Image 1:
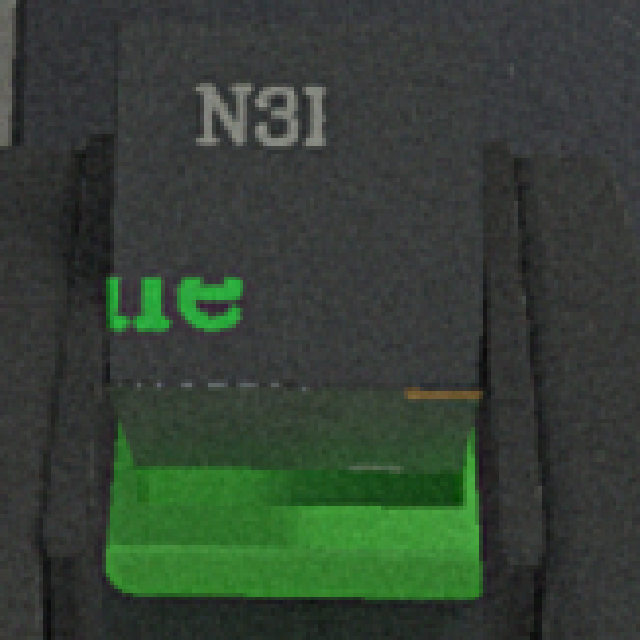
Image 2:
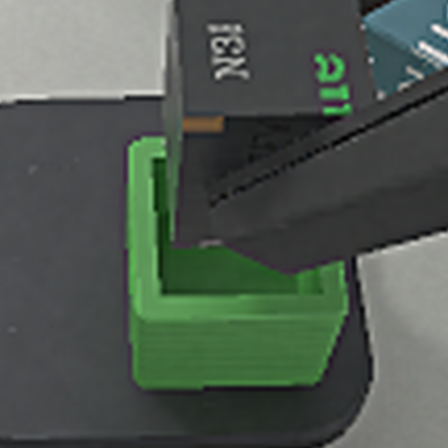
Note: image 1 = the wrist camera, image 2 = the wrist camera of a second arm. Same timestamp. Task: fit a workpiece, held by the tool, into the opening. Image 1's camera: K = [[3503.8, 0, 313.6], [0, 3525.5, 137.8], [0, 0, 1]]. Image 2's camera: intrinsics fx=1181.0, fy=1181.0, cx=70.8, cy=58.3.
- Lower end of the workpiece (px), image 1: (301, 309)
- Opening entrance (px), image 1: (304, 342)
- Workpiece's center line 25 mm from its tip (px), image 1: (296, 202)
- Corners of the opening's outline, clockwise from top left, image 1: (146, 180), (467, 185), (466, 508), (137, 502)
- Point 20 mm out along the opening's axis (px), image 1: (306, 268)
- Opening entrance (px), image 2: (233, 222)
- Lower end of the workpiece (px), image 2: (245, 175)
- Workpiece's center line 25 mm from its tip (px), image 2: (271, 35)
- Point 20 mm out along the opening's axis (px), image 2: (250, 127)
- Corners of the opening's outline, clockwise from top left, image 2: (151, 157), (302, 153), (323, 293), (159, 297)
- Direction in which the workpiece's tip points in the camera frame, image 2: [0.03, 0.57, 0.82]
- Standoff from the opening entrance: 10.9 mm
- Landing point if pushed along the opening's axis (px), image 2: (236, 224)
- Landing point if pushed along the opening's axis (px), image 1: (300, 347)
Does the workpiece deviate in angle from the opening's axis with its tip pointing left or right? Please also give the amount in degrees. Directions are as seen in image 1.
Right, 0.7 degrees
